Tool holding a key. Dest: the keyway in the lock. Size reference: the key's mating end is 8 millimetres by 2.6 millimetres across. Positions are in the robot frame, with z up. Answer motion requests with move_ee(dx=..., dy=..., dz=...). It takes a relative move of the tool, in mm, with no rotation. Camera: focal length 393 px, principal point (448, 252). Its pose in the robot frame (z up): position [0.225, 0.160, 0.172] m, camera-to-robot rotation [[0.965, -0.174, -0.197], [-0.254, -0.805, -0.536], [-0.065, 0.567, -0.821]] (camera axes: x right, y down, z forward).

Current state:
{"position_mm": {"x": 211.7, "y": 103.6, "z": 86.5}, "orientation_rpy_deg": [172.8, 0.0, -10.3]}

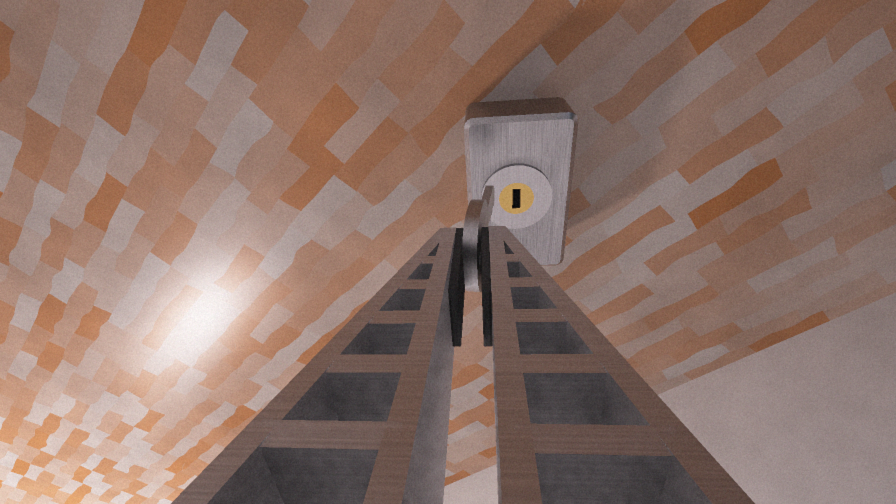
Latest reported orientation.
[172.8, 0.0, -10.3]

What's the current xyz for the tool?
{"x": 211.7, "y": 103.6, "z": 86.5}

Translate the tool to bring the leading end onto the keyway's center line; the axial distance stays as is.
move_ee(dx=7.8, dy=-16.6, dz=0.0)
